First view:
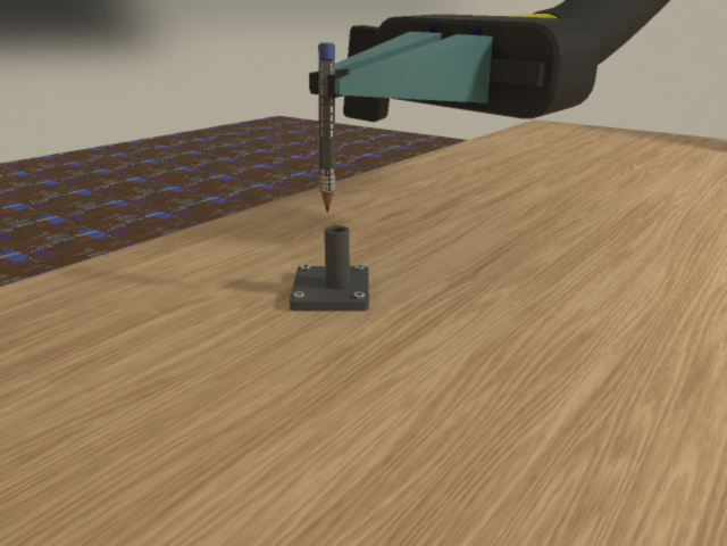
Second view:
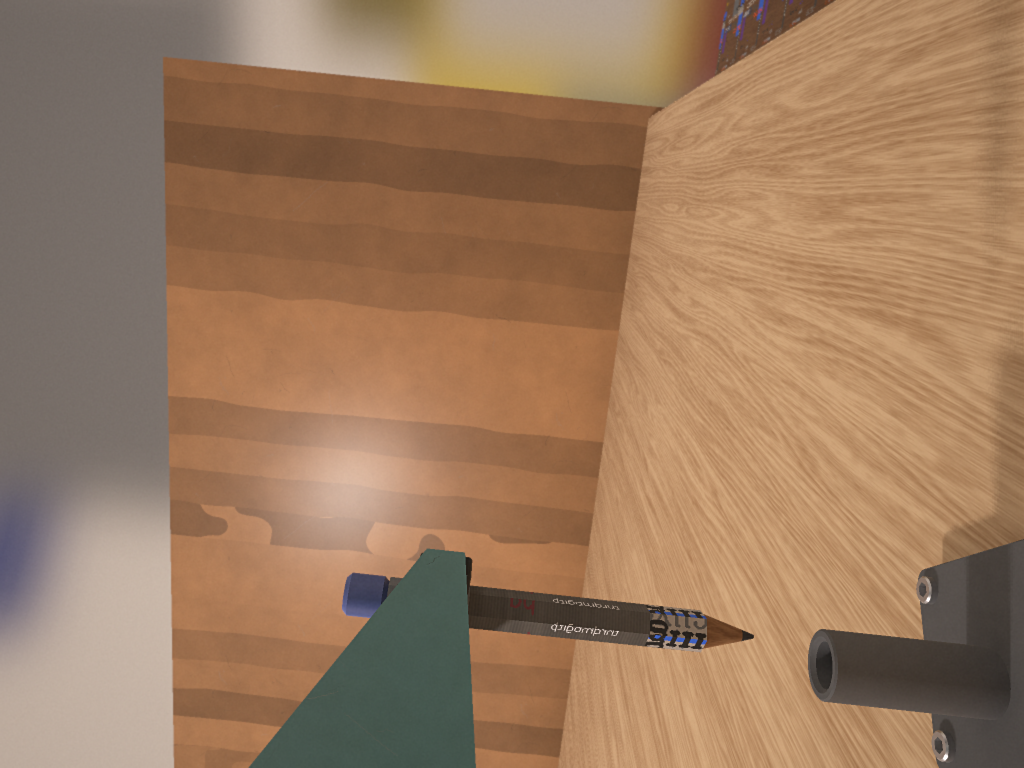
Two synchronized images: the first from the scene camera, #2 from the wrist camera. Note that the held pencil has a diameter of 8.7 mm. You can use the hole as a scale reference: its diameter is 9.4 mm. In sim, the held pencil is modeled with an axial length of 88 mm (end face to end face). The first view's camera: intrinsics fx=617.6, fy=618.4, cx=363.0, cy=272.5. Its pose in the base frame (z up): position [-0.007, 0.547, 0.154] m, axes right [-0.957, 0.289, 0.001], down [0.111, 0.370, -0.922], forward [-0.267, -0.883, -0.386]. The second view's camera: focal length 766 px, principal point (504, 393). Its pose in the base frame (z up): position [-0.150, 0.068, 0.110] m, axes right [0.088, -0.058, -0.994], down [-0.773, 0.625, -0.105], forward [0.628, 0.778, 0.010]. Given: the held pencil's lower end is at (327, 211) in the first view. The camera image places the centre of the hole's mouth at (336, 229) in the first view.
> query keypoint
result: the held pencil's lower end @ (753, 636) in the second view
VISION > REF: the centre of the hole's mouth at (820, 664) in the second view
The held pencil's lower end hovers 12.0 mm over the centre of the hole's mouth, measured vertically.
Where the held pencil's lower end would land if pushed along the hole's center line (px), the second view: (808, 642)
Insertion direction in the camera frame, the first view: [0.00, 0.92, 0.39]
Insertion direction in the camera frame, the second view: [0.99, 0.10, -0.01]

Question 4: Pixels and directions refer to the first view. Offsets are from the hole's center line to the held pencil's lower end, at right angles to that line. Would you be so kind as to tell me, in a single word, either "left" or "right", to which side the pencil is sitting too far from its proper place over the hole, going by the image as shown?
left

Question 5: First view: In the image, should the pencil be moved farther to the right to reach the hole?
Yes
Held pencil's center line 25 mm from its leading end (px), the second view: (640, 624)
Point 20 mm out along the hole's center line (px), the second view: (724, 654)

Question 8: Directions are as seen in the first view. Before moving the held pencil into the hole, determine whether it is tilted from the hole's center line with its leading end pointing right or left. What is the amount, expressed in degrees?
1° left

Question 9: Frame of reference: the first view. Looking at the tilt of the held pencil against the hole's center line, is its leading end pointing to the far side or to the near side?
Near side

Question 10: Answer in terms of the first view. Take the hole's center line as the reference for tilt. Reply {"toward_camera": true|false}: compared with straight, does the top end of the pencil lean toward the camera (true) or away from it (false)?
{"toward_camera": false}

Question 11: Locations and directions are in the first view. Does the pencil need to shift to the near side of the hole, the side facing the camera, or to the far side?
far

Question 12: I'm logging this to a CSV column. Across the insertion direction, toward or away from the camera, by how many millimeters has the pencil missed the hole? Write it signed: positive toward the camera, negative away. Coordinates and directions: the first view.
5.6
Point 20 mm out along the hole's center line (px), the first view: (336, 194)
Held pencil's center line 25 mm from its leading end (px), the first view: (327, 166)
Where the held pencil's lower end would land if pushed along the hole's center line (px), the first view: (327, 232)
